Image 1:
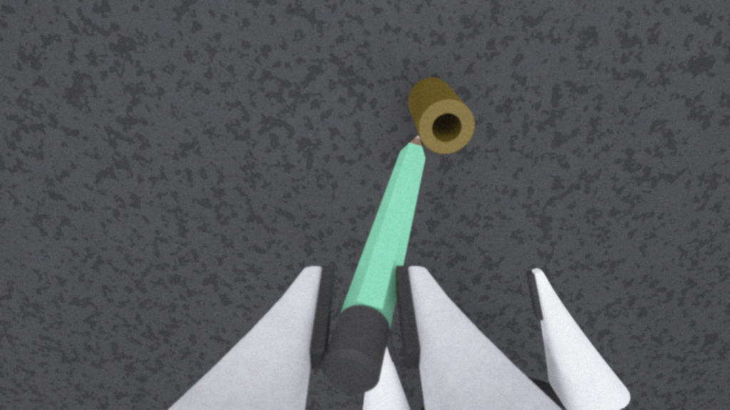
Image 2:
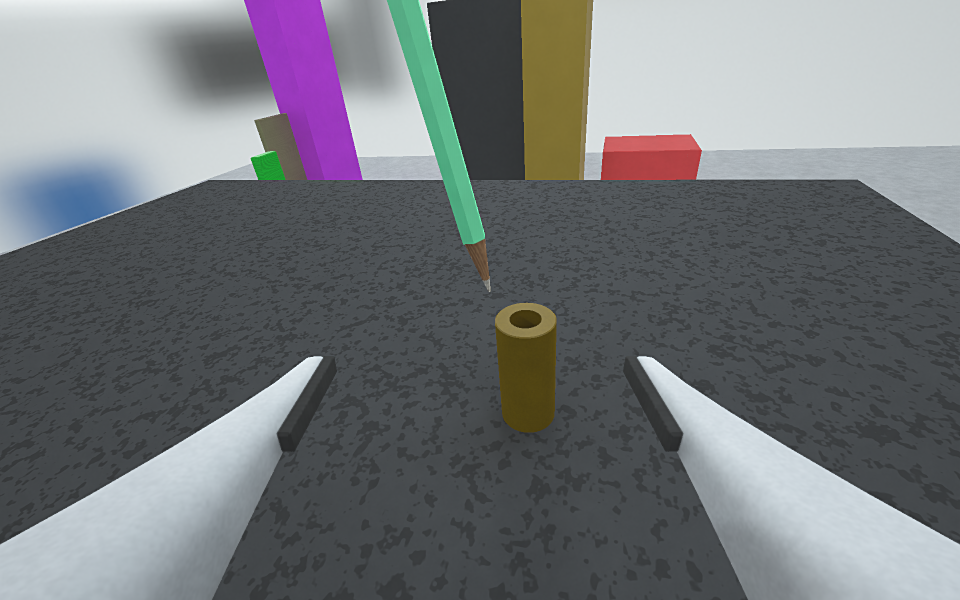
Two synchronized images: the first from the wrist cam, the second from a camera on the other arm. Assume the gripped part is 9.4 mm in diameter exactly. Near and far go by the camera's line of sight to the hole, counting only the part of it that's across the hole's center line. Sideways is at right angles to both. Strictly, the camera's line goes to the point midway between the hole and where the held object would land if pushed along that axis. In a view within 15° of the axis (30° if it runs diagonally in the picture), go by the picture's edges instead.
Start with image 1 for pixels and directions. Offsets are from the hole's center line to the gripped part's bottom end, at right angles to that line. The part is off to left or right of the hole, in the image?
Left
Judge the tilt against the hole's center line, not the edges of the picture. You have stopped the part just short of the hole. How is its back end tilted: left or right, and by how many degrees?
Left, 10°
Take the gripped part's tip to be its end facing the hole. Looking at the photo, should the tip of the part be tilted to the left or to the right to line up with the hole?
To the left.
